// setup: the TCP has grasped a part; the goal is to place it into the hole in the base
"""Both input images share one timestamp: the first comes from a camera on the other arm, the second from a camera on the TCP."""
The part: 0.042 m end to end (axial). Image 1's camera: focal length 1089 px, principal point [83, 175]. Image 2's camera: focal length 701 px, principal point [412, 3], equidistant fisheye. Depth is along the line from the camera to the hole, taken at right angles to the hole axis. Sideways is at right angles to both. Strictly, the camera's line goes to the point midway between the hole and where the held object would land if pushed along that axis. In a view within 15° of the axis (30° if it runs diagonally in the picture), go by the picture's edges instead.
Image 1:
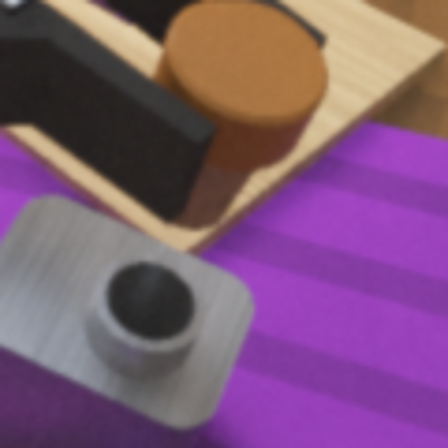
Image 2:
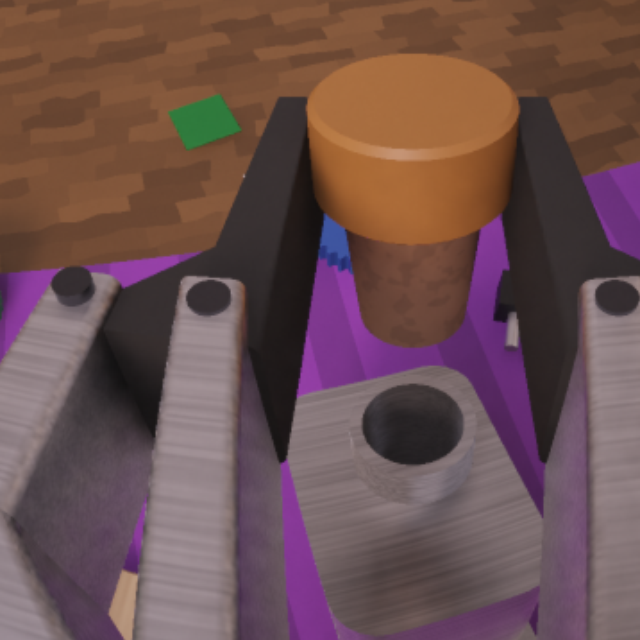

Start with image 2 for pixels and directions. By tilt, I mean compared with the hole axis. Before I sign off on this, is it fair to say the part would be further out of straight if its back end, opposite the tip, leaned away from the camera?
Yes
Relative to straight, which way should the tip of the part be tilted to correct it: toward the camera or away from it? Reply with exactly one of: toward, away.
away
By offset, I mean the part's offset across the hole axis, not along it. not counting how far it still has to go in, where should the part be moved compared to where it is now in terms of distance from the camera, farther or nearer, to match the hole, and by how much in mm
farther, 1.7 mm
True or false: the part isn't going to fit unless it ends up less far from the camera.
False
